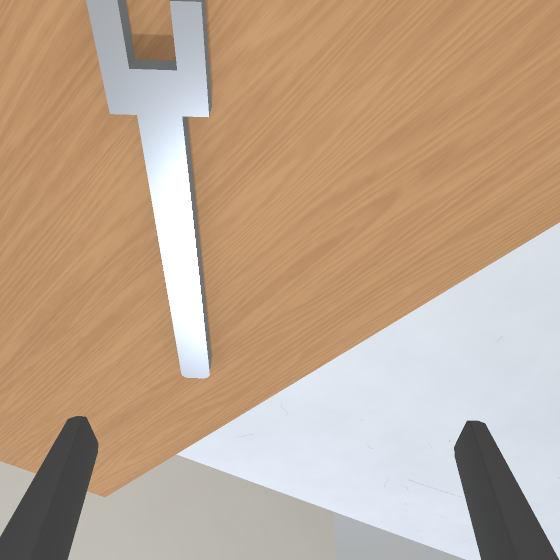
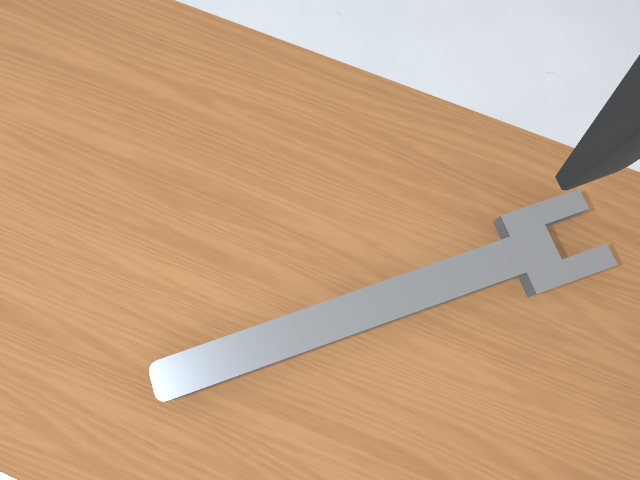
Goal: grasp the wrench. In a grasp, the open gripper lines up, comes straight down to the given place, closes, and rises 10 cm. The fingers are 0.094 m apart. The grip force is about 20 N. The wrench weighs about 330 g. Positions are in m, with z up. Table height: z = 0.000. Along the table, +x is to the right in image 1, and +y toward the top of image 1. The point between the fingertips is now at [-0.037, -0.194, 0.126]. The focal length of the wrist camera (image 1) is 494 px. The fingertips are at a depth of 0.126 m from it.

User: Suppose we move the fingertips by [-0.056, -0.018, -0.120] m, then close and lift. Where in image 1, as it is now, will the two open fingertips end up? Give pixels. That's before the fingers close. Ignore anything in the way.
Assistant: [55, 216] and [259, 218]

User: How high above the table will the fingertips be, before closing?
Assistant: 0.006 m

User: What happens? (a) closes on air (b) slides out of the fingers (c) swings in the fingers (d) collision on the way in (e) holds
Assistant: e
